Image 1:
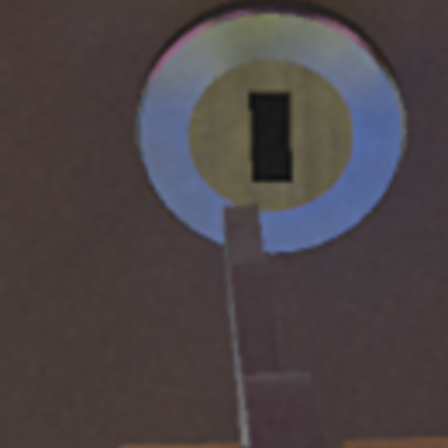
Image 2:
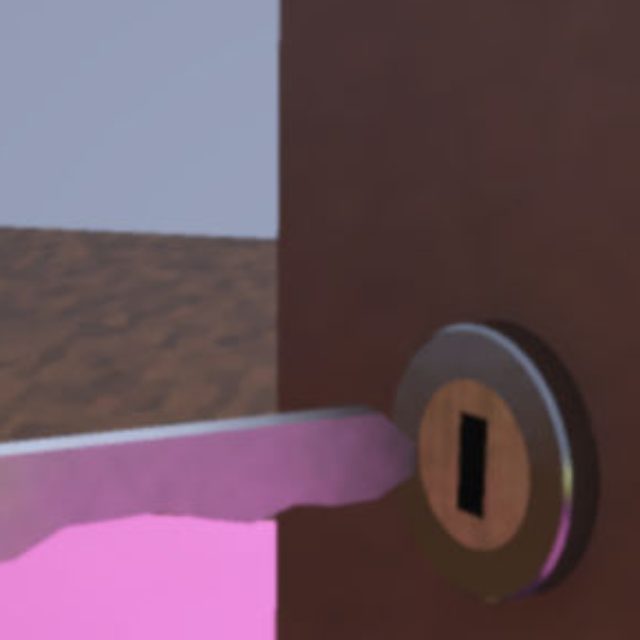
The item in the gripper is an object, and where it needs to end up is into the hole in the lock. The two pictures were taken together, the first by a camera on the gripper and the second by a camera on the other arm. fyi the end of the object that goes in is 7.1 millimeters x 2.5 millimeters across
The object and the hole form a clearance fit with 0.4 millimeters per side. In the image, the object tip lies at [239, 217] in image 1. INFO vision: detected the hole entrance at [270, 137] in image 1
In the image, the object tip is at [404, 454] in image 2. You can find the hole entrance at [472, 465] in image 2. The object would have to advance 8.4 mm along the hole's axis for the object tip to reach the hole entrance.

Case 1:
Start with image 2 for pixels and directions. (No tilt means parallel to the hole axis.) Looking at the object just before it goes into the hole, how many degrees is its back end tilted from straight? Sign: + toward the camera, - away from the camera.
-3°

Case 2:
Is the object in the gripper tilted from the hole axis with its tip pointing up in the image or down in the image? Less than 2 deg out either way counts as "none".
Down

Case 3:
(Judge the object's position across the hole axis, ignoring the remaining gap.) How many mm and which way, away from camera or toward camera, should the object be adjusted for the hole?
3.3 mm away from the camera.

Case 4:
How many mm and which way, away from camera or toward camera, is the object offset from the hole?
3.3 mm toward the camera.

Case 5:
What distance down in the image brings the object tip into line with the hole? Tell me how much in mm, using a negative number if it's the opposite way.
+1.7
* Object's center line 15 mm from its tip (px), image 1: [252, 323]
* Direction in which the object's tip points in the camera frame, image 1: [-0.10, -0.47, 0.88]
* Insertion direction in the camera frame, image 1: [-0.03, -0.45, 0.89]
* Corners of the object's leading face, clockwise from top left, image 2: [395, 435], [415, 443], [414, 472], [394, 463]
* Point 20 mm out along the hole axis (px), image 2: [250, 508]
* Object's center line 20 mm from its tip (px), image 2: [150, 486]
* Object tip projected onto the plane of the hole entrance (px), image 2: [494, 437]
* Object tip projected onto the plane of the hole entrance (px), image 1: [241, 169]
